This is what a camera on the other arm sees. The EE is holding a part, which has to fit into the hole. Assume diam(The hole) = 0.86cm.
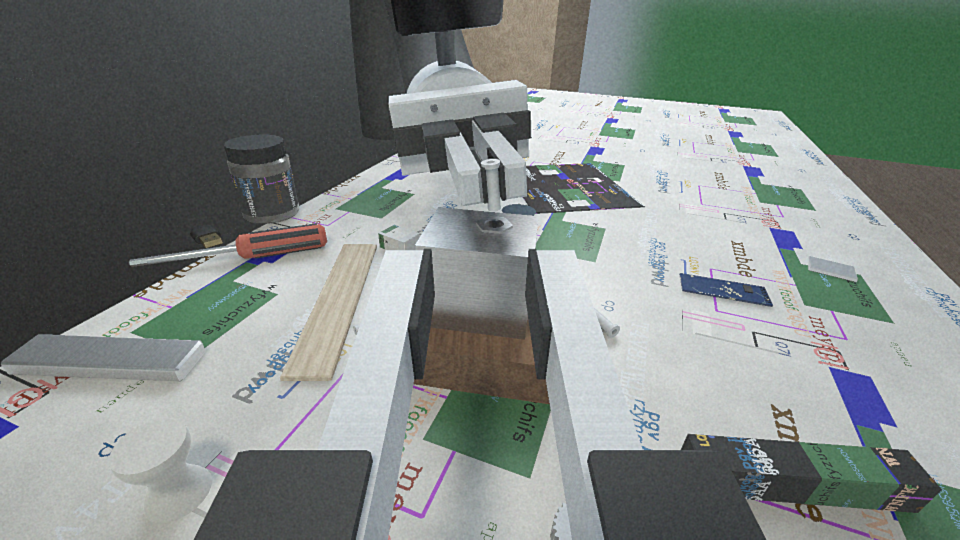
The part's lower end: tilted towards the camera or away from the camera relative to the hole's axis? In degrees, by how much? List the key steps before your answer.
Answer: If it were straight, the part would be seen about 66° from end-on
It's seen about 66° from end-on
Its tail end leans 66 - 66 = 0°
So: 0 deg
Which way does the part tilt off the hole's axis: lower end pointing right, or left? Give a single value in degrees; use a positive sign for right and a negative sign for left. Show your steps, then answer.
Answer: Lower end at (494, 208)
20 mm back along its center line: (491, 168)
If it were straight, that would be at (496, 168)
The difference has a component of 5.2 px left
At about 2.17 px/mm, that's 5.2 / 2.17 = 2.4 mm
Its tail end leans asin(2.4 / 20) = 7° that way, so its lower end points right
So: 7
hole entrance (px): (494, 223)
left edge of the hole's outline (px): (485, 222)
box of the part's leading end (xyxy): [487, 206, 500, 211]
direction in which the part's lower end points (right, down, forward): [0.09, 0.85, 0.52]
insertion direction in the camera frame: [-0.03, 0.85, 0.53]
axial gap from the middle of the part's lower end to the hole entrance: 7.7 mm
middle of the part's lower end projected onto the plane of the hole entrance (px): (493, 223)
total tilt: 7 deg
